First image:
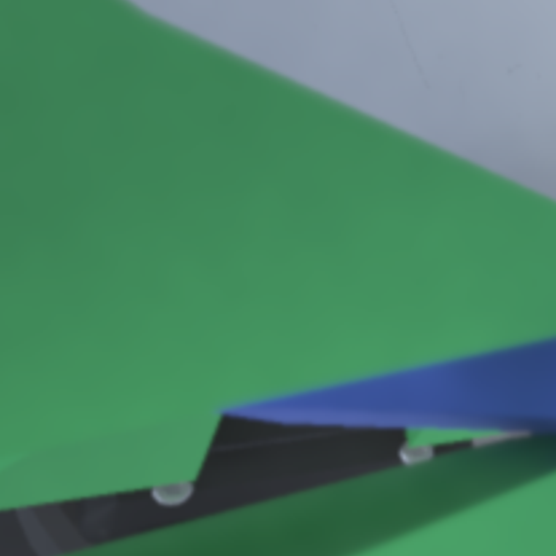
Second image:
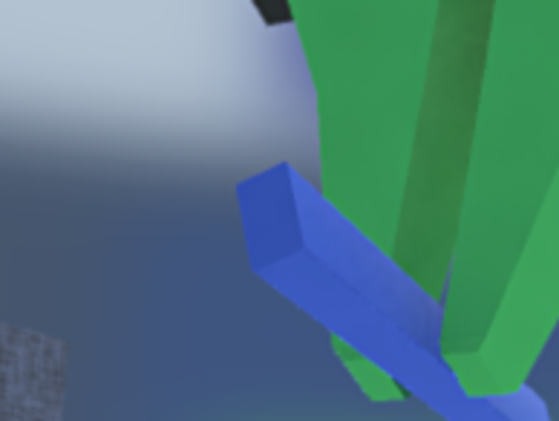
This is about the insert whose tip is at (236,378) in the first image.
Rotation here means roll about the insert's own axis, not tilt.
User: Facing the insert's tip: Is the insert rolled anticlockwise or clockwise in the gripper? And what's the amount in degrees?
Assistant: Anticlockwise, 19 deg
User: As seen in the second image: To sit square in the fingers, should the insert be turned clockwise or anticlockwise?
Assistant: Clockwise
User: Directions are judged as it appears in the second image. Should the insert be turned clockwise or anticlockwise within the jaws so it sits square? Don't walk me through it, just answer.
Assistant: Clockwise
